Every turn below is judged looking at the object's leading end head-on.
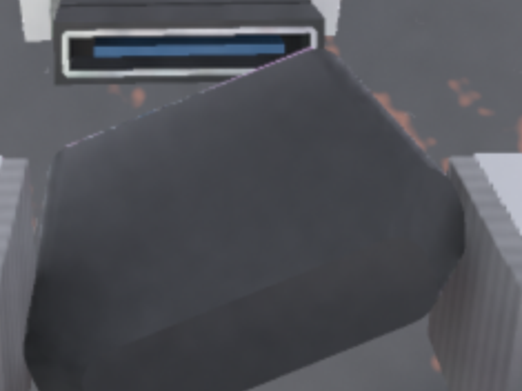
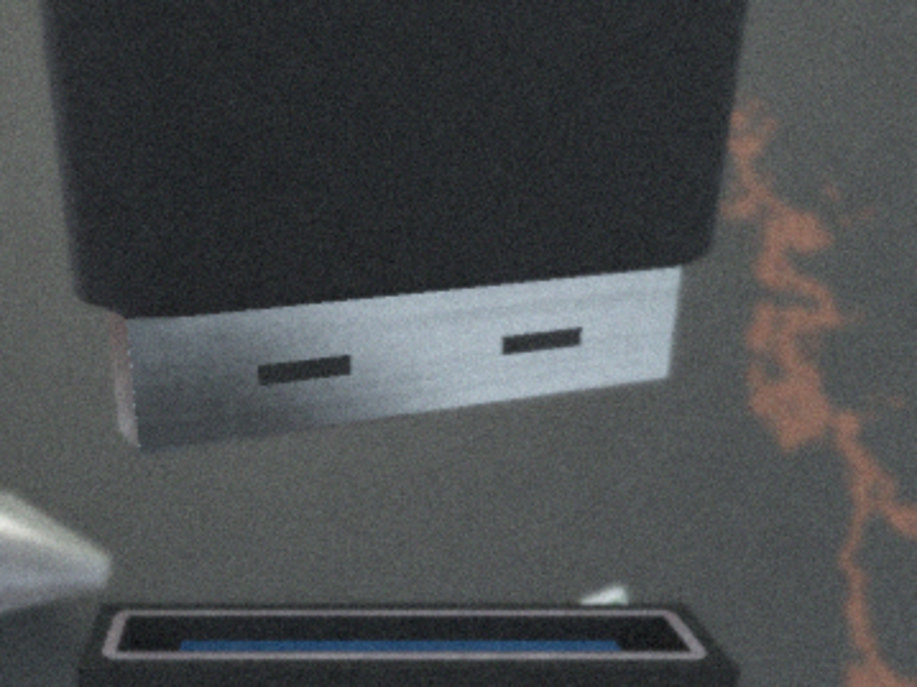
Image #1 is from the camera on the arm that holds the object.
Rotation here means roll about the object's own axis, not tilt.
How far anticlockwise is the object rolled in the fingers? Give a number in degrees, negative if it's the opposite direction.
-21.4
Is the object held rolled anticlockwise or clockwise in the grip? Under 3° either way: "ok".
Clockwise
